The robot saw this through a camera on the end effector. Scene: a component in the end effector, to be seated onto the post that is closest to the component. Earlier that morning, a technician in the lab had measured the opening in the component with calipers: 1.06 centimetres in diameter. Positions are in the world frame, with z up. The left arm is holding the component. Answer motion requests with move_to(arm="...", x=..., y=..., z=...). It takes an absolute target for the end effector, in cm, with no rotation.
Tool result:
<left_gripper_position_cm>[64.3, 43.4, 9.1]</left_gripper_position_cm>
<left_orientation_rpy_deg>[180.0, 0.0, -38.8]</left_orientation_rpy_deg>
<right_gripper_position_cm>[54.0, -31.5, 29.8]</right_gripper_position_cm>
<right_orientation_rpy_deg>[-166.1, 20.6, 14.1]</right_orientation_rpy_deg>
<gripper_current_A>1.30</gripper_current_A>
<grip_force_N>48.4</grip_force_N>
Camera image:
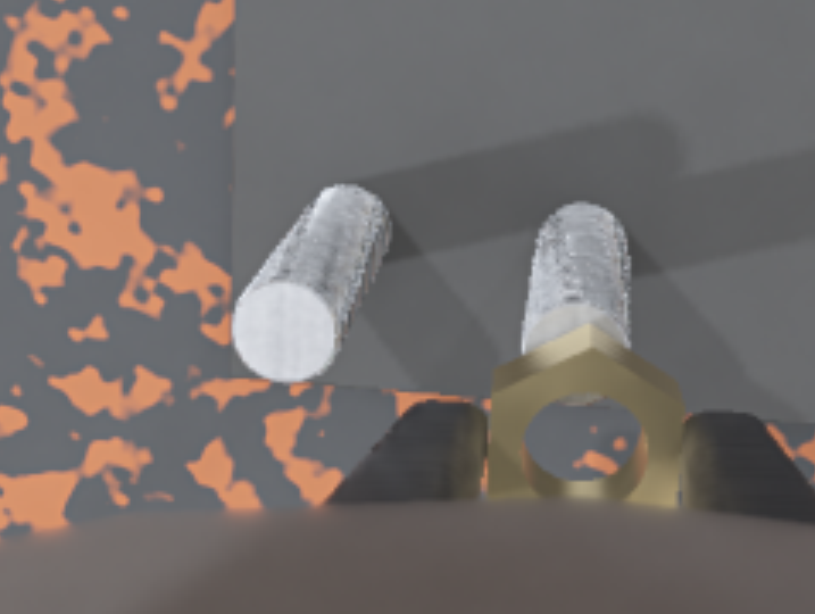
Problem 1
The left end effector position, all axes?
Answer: [64.3, 43.4, 9.1]
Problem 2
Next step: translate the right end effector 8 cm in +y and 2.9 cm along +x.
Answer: move_to(arm="right", x=56.9, y=-23.5, z=29.8)
